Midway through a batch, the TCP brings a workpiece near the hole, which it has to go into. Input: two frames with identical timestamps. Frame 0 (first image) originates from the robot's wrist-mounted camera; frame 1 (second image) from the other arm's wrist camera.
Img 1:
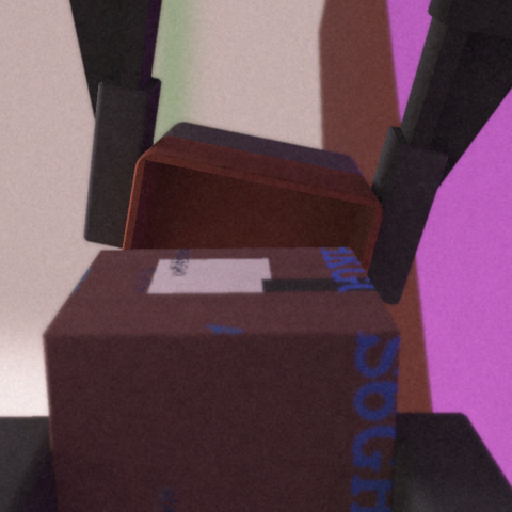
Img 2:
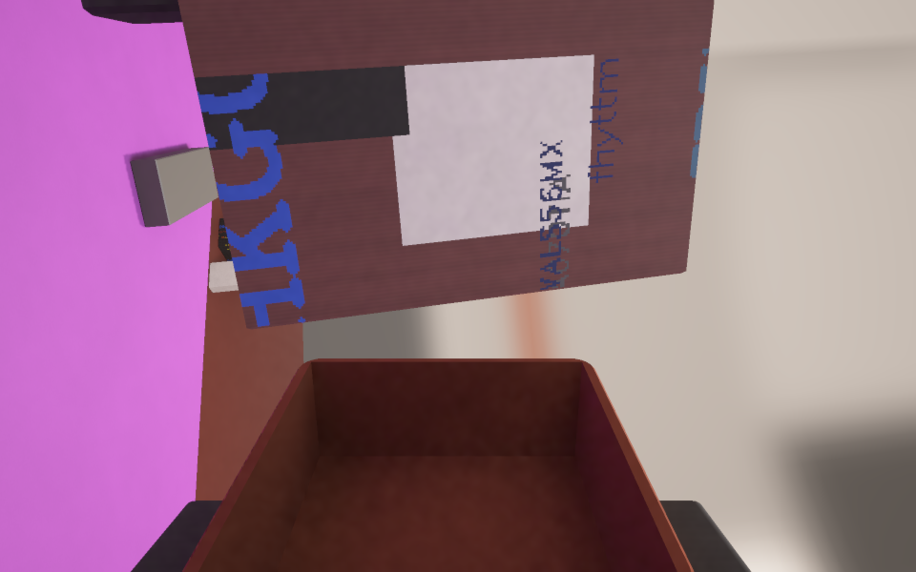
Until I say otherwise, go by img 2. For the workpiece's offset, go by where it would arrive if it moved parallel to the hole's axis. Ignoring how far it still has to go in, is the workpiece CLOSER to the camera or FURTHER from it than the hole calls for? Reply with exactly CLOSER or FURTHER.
FURTHER
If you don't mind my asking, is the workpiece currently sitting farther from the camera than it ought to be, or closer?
farther
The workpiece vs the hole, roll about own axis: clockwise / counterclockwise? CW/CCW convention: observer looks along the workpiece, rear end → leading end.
counterclockwise
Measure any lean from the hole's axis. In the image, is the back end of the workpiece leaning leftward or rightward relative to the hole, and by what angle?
Leftward, 3.0°
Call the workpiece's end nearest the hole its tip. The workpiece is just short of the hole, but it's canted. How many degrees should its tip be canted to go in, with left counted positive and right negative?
+3.0°
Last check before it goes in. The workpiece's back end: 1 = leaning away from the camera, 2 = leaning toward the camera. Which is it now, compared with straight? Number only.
2
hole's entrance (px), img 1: (237, 290)
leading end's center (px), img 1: (227, 362)
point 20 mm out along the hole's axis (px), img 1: (230, 339)
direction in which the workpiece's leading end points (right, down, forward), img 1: [0.00, -0.21, 0.98]
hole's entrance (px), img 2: (443, 440)
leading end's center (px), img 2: (441, 238)
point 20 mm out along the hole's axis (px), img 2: (441, 287)
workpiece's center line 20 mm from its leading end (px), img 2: (428, 42)
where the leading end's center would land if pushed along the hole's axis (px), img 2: (443, 435)
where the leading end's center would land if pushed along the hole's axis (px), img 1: (236, 295)
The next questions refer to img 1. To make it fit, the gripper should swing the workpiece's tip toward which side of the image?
Right
